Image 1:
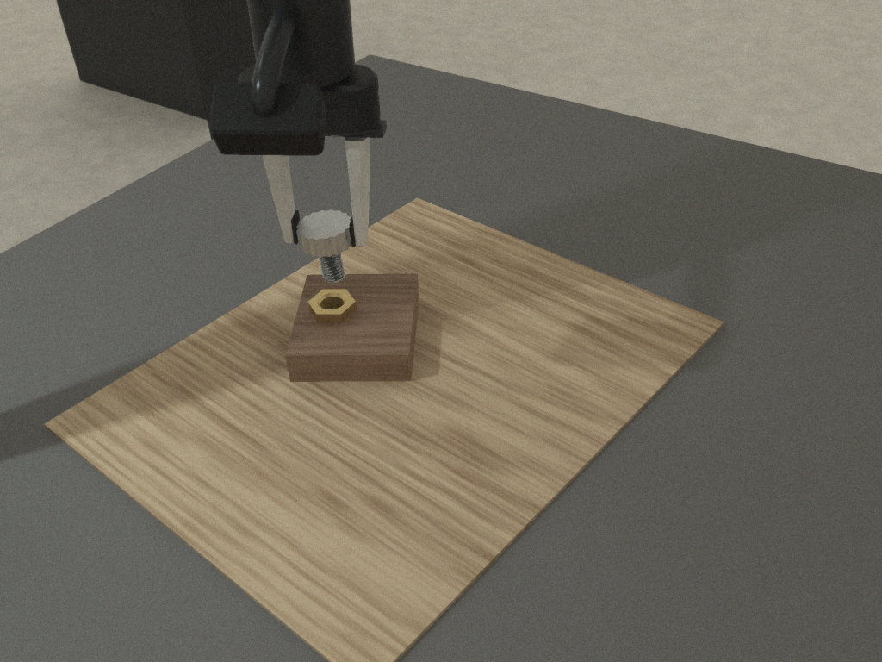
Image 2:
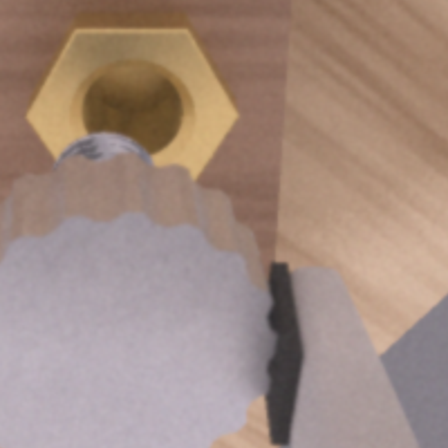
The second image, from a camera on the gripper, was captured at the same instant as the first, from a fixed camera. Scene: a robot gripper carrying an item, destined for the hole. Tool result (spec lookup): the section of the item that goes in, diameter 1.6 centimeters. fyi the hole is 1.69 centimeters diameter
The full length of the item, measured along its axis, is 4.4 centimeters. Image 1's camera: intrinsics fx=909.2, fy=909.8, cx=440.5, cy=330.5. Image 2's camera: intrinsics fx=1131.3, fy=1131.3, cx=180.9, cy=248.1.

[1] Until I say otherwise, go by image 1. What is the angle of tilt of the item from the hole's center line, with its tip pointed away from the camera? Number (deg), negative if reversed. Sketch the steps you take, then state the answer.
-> Tip at (334, 277)
30 mm back along its center line: (327, 241)
If it were straight, that would be at (329, 241)
The difference has a component of 0.3 px away from the camera
At about 0.77 px/mm, that's 0.3 / 0.77 = 0.4 mm
Its back end leans asin(0.4 / 30) = 1° that way, so its tip points towards the camera
Answer: -1
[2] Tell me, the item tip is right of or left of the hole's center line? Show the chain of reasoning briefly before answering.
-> Tip at (334, 277), hole at (331, 301)
Gap along the axis ≈ 21.1 mm
Pushed straight in, it lands at (337, 301)
Its miss has a component of 5.8 px right
Scale that way ≈ 1.39 px/mm
Offset = 5.8 / 1.39 = 4.2 mm
Answer: right
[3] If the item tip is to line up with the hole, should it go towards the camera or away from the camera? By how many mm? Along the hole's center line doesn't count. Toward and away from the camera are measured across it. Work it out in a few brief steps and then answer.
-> Image 1: tip at (334, 277), hole at (331, 301)
Image 2: tip at (103, 178), hole at (132, 118)
Let g be the gap along the axis, d the offset away from image 1's camera, and s the offset to the right in image 1
s ≈ 4.2 mm
In image 1 it looks 16.5 mm out along the axis: 0.81 g + 0.58 d = 16.5
In image 2 it looks 8.8 mm out along the axis: 0.42 g + 0.88 d + 0.2 s = 8.8
Solving: g = 21.1 mm, d = -1.0 mm
Answer: away, 1.0 mm
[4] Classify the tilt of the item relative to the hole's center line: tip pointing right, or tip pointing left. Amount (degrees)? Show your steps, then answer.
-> Tip at (334, 277)
30 mm back along its center line: (327, 241)
If it were straight, that would be at (329, 241)
The difference has a component of 2.1 px left
At about 1.46 px/mm, that's 2.1 / 1.46 = 1.4 mm
Its back end leans asin(1.4 / 30) = 3° that way, so its tip points right
Answer: right, 3°
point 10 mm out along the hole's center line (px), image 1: (330, 289)
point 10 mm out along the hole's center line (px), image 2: (132, 145)
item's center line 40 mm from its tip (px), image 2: (113, 336)
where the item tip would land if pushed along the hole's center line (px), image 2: (106, 117)
